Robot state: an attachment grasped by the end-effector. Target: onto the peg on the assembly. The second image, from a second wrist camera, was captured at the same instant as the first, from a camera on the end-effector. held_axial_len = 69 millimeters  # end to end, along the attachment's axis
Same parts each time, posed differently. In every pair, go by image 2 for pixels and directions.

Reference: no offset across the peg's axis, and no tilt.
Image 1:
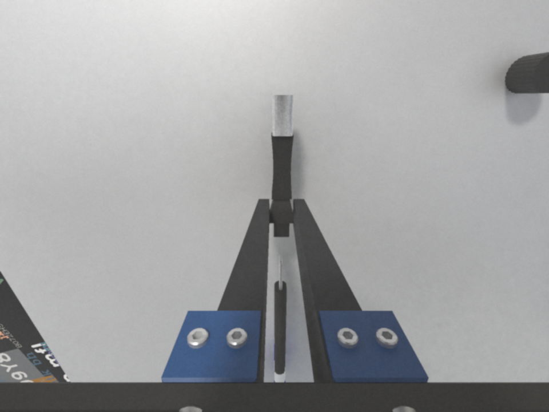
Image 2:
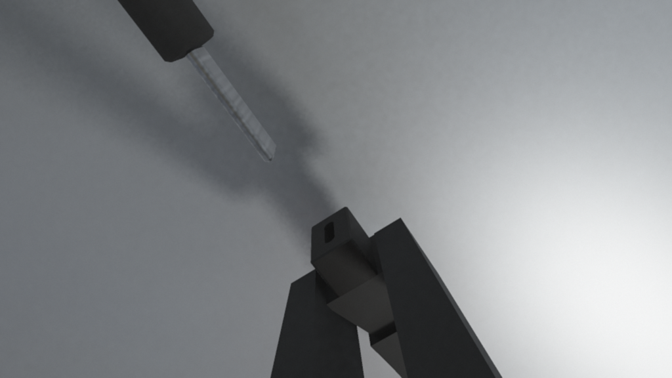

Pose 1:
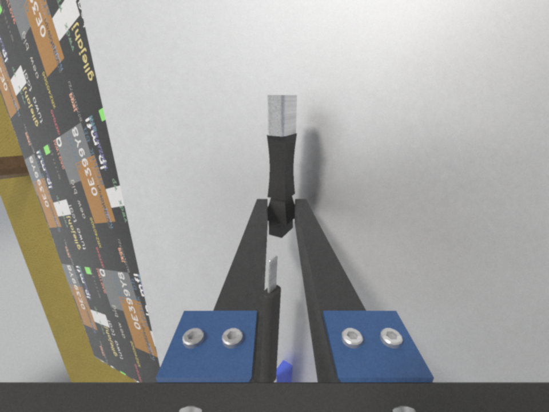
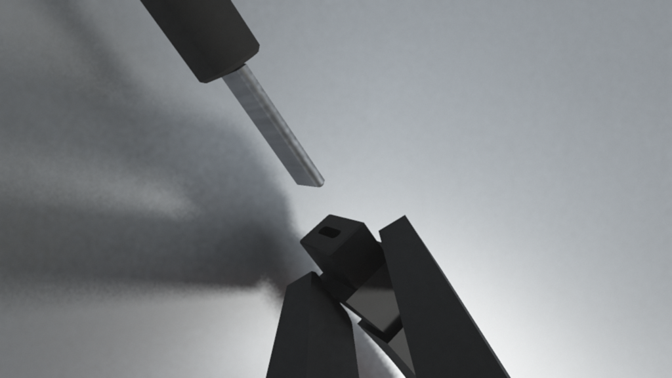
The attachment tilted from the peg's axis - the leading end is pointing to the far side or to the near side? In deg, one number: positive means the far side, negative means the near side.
4
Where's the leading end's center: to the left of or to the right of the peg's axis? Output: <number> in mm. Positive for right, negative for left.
-2
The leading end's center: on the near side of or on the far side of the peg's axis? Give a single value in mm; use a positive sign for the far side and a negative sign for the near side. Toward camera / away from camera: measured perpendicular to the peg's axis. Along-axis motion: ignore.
8
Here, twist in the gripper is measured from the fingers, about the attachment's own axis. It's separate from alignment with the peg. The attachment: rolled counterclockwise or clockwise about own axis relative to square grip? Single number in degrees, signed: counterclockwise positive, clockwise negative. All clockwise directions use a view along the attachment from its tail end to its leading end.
-29
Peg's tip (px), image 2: (311, 184)
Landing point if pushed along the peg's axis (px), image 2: (291, 178)

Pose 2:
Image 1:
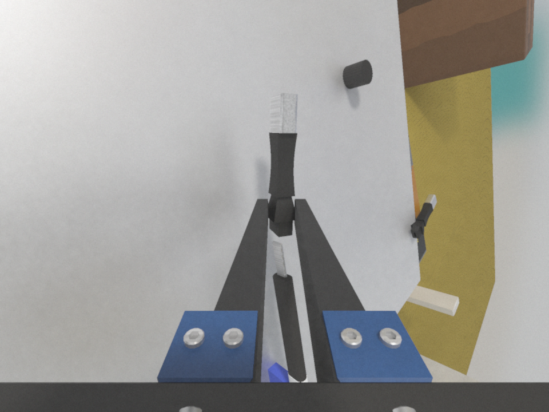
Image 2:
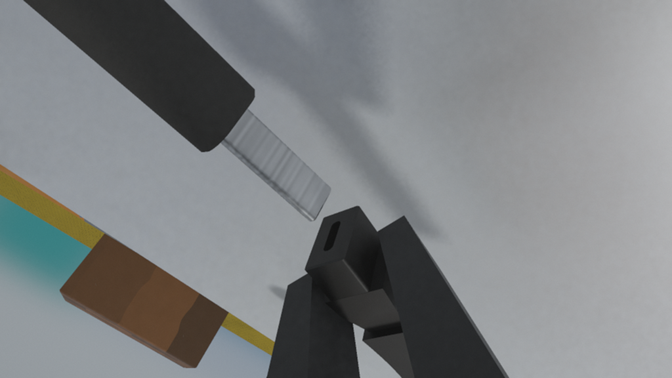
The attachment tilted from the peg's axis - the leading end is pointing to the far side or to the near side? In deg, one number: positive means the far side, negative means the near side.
-1
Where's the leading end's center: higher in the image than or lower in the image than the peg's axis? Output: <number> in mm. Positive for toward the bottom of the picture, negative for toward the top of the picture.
3
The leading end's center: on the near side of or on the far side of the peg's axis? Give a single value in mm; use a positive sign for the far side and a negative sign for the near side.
1
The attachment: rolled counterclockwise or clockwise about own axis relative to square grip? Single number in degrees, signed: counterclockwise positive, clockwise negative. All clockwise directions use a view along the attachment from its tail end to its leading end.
22
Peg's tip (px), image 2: (321, 205)
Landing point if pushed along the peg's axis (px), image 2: (310, 216)
